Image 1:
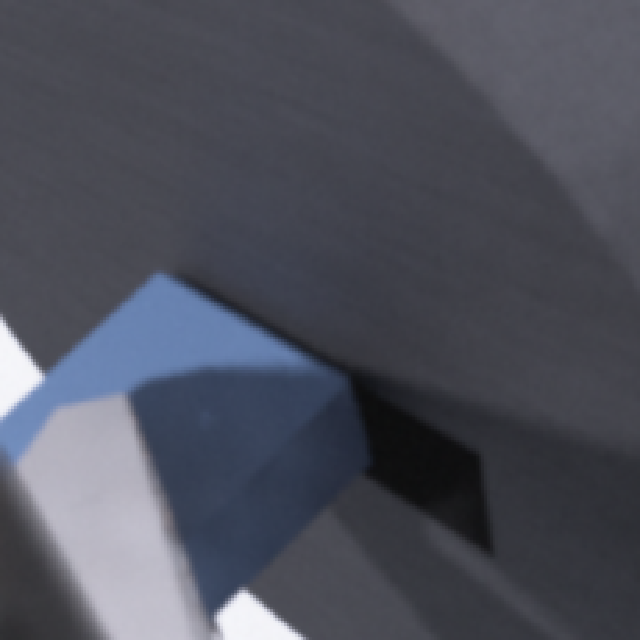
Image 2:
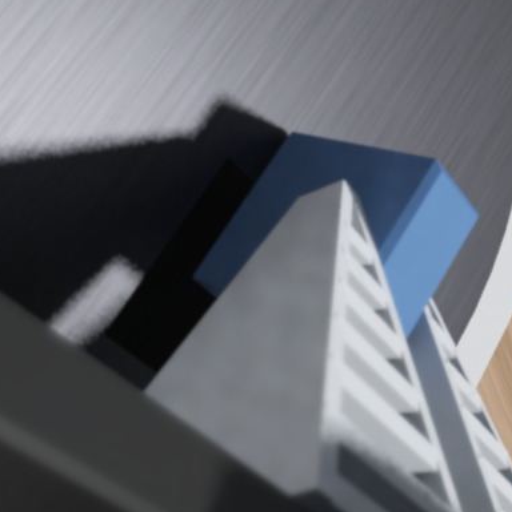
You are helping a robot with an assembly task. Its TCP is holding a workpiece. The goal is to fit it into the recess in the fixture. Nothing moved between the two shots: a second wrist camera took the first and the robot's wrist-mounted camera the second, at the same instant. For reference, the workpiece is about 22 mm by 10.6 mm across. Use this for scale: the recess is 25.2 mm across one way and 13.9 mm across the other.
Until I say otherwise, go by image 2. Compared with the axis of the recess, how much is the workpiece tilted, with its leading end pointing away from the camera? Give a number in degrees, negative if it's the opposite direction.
2

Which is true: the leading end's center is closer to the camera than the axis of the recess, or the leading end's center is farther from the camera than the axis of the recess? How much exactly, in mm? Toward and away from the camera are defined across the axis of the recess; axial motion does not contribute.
6.2 mm farther

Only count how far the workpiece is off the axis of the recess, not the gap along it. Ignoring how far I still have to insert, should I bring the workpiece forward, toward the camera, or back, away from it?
I should bring it forward.

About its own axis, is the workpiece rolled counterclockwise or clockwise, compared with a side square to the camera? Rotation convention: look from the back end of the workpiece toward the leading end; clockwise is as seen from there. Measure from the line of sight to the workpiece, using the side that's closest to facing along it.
clockwise

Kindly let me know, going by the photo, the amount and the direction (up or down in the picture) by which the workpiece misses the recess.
Up, 8.1 mm
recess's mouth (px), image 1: [363, 433]
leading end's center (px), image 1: [268, 358]
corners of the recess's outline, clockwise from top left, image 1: [238, 313], [480, 453], [495, 559], [270, 417]
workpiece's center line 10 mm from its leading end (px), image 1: [186, 437]
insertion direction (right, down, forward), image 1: [0.73, -0.64, 0.26]
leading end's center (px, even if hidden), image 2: [263, 225]
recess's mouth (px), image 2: [202, 272]
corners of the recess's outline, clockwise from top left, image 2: [228, 155], [289, 219], [177, 388], [103, 334]
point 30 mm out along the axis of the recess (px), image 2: [387, 349]
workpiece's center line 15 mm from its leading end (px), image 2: [346, 250]
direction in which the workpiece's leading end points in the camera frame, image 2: [-0.68, -0.17, 0.72]
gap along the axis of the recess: 0.4 mm
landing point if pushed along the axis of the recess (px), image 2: [261, 224]
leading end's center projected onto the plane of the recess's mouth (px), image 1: [272, 355]

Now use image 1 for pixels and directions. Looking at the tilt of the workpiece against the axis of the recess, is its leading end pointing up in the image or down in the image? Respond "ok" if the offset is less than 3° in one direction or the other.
ok
